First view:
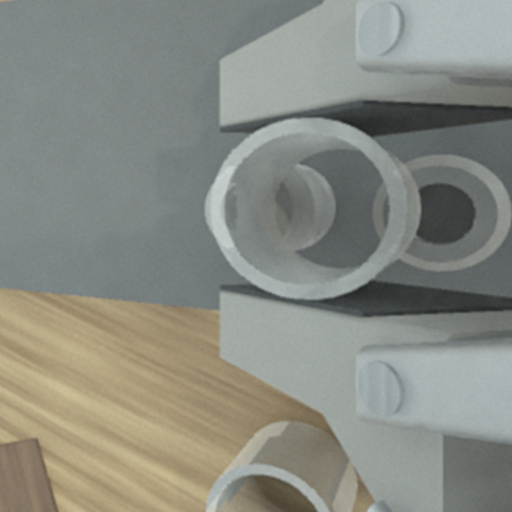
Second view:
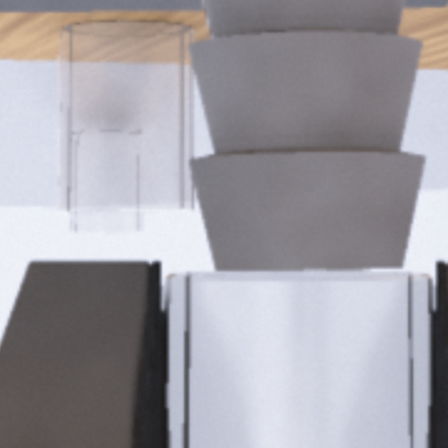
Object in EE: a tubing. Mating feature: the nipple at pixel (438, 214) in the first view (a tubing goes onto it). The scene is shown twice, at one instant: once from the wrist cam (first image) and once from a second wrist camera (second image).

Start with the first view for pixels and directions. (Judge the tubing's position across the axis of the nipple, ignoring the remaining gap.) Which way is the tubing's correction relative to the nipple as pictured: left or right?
Right
